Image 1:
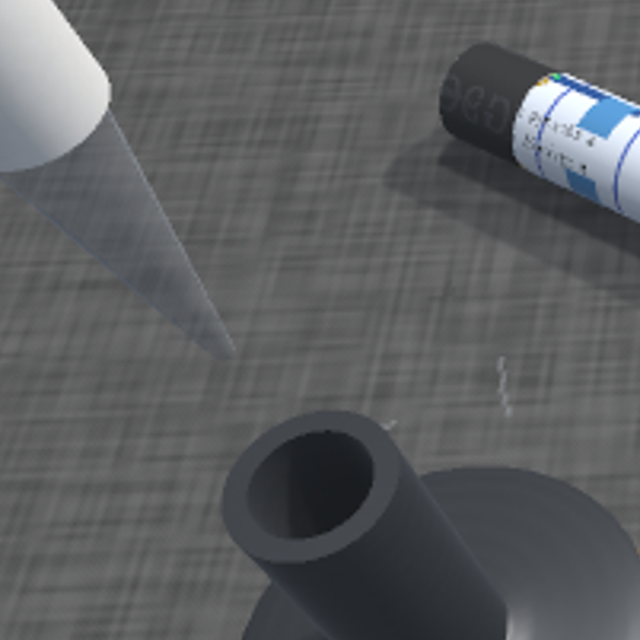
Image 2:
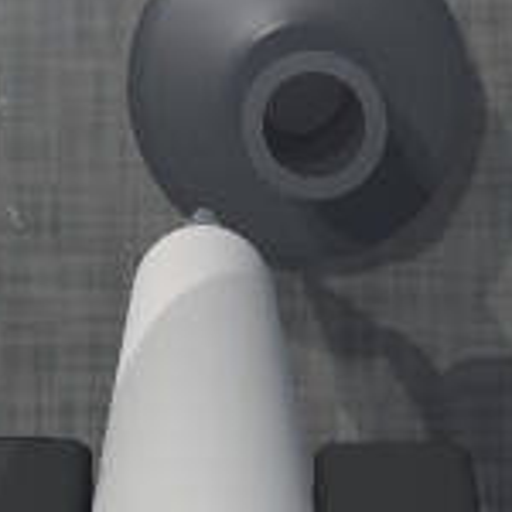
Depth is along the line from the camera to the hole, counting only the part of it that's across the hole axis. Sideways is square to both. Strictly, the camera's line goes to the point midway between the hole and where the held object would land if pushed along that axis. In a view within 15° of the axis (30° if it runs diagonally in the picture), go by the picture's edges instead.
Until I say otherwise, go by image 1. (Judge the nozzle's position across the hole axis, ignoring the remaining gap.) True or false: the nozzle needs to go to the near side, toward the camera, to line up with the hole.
True
